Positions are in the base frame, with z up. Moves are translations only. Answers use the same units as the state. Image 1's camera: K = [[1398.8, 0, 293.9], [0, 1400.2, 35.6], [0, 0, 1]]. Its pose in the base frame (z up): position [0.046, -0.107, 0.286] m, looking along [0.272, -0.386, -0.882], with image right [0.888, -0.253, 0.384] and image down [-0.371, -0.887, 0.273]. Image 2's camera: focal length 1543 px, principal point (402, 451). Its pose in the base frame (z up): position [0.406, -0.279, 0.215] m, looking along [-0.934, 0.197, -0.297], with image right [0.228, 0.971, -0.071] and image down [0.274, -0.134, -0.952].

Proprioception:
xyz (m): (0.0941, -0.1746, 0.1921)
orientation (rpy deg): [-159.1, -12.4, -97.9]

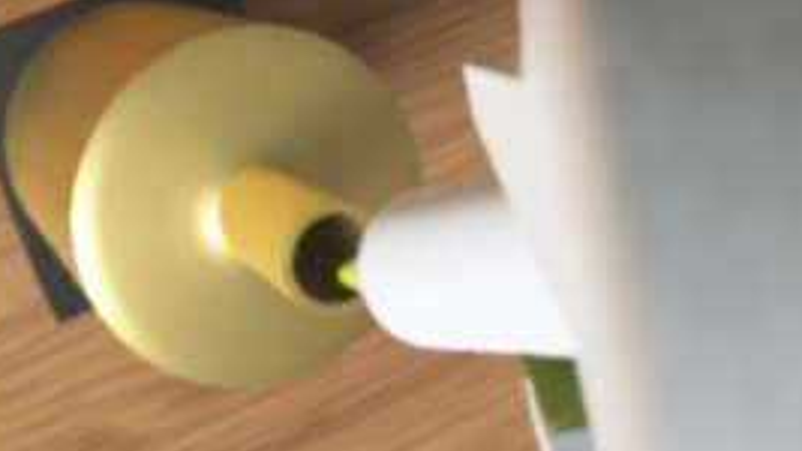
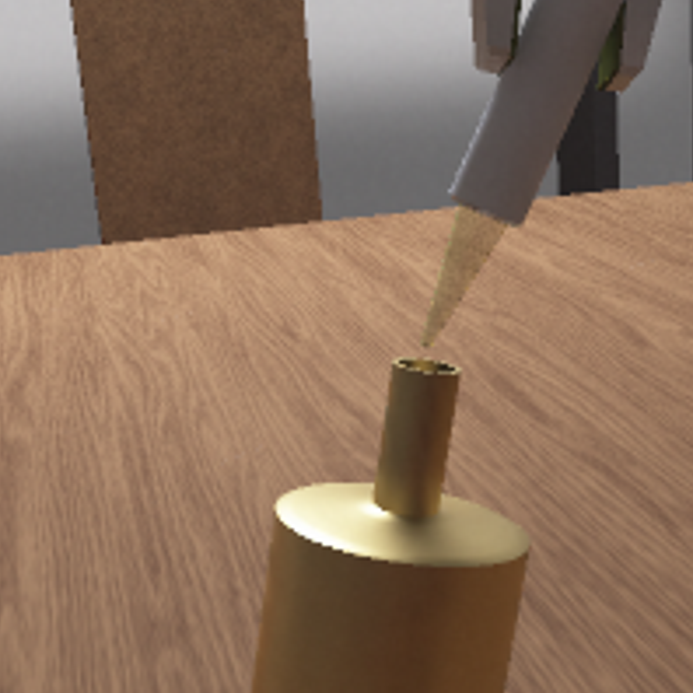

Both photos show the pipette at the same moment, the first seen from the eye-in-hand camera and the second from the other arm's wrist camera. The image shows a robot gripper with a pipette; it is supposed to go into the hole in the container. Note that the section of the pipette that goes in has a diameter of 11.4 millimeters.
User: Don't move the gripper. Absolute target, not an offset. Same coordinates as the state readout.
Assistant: (0.0941, -0.1746, 0.1921)
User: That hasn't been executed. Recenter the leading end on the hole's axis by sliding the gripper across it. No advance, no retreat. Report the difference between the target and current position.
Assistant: (0.0002, 0.0010, -0.0002)
